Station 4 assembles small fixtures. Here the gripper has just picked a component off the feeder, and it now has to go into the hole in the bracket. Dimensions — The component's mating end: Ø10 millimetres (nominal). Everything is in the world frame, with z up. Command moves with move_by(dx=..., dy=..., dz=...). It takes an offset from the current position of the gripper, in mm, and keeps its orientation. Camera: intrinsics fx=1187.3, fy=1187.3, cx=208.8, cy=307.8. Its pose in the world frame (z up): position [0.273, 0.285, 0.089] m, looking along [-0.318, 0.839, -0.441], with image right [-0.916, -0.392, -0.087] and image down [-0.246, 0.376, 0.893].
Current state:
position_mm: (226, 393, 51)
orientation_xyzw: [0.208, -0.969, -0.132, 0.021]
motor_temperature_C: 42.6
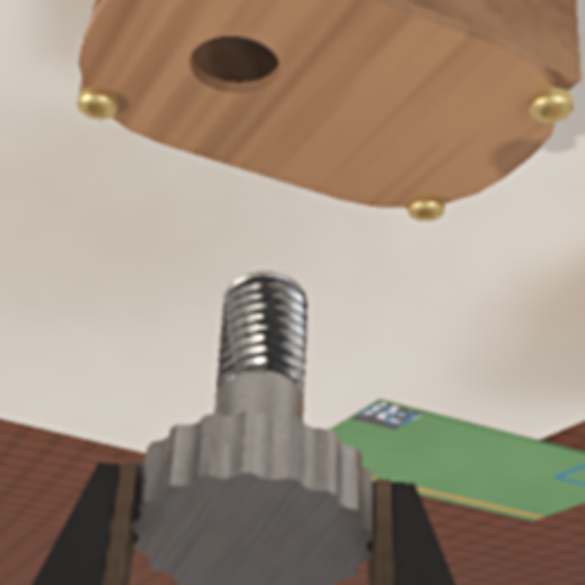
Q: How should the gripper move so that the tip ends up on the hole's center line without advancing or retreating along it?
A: move_by(dx=8, dy=-2, dz=0)
